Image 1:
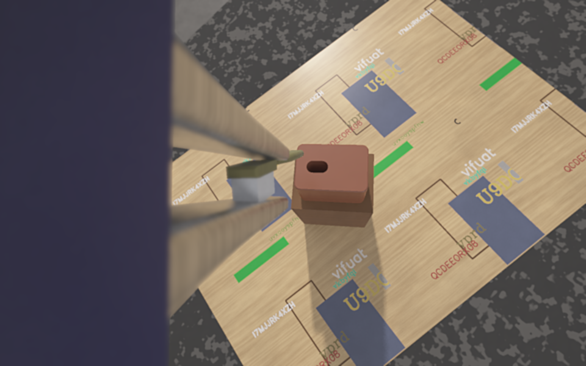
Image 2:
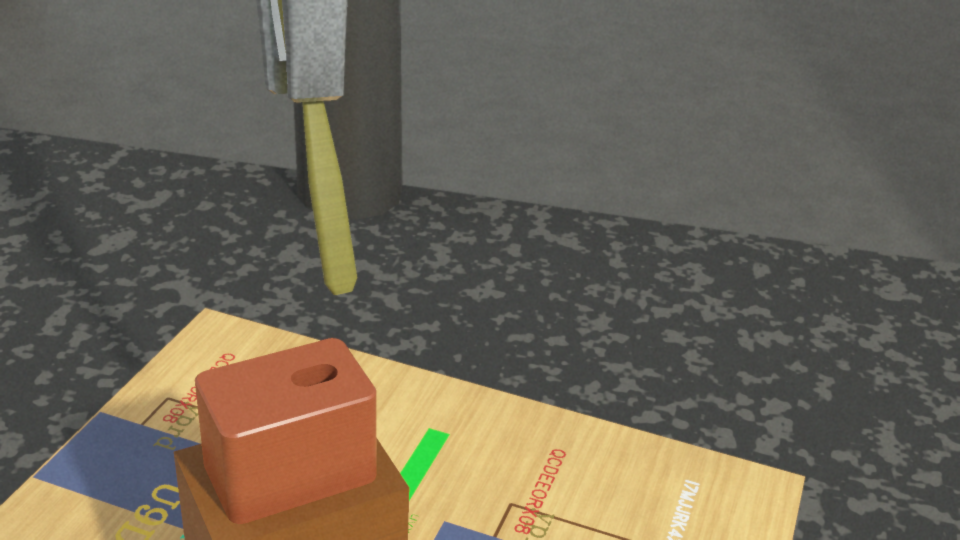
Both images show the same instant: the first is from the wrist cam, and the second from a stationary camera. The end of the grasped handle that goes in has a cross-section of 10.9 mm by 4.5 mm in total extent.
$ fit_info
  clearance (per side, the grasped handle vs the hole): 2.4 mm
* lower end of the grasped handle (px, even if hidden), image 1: (296, 153)
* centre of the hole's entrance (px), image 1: (317, 166)
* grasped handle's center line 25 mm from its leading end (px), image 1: (288, 156)
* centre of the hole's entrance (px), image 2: (314, 375)
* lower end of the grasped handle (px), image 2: (342, 292)
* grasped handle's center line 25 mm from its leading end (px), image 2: (330, 215)
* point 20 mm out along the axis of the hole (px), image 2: (312, 326)
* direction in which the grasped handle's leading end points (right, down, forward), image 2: [0.13, 0.97, 0.19]
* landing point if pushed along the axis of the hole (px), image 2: (344, 364)
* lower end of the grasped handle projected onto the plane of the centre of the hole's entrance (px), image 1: (302, 167)

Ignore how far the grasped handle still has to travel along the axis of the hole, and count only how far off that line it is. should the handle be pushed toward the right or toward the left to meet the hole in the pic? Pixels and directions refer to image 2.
toward the left

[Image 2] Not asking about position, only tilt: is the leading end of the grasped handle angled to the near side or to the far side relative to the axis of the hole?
near side

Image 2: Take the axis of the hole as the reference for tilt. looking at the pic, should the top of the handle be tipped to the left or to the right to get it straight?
right

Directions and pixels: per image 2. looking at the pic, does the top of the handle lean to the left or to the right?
left

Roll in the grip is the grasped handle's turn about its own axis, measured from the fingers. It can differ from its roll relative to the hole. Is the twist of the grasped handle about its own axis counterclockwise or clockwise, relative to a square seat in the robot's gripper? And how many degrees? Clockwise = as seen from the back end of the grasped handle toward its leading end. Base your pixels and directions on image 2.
2 degrees counterclockwise

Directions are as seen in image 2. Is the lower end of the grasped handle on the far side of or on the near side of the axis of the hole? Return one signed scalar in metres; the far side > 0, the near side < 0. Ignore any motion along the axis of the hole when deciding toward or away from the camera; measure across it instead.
0.005

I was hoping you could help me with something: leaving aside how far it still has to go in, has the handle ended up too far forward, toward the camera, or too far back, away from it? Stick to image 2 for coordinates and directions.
back

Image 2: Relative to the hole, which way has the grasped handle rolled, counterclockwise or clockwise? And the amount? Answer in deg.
3 degrees counterclockwise
